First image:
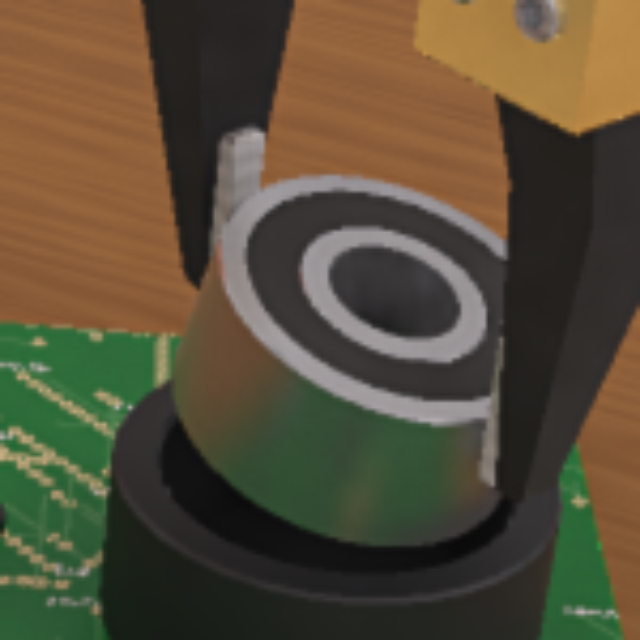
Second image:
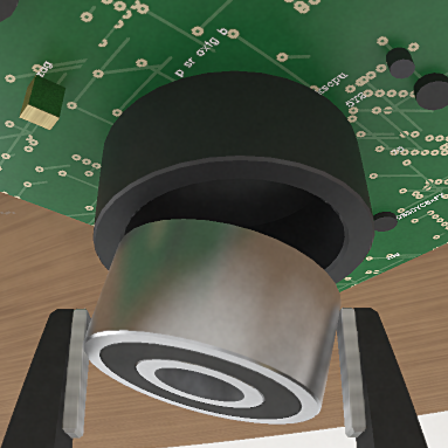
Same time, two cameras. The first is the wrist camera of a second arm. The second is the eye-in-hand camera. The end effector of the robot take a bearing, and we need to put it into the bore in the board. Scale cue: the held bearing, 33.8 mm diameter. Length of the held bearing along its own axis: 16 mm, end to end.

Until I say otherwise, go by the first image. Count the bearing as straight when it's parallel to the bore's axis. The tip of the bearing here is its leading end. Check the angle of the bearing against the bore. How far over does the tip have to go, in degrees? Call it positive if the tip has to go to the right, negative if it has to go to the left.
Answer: +12°
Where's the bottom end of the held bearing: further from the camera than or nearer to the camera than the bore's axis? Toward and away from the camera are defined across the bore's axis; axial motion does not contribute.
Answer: nearer
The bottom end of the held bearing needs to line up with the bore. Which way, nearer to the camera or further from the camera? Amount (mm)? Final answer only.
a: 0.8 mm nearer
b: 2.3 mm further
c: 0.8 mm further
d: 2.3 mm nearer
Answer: b
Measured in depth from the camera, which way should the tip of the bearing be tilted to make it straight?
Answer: Toward the camera
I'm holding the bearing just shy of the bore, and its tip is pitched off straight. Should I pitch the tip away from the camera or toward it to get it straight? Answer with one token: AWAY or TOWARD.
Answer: TOWARD
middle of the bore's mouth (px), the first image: [337, 465]
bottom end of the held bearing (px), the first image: [342, 414]
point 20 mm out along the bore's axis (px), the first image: [361, 285]
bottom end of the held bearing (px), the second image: [226, 285]
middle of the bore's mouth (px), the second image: [234, 250]
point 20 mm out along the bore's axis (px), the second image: [238, 372]
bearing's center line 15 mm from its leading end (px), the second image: [200, 380]
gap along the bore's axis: 7.2 mm
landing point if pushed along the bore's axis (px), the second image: [225, 244]
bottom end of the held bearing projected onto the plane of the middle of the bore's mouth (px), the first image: [333, 478]
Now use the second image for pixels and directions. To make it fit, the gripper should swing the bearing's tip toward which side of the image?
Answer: Left
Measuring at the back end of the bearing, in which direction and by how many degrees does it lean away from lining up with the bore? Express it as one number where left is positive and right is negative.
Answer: +15°
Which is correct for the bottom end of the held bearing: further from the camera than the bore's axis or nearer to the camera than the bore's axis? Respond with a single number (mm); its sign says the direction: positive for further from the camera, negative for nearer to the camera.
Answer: -1.9
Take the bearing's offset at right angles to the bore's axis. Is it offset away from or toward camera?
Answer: Toward
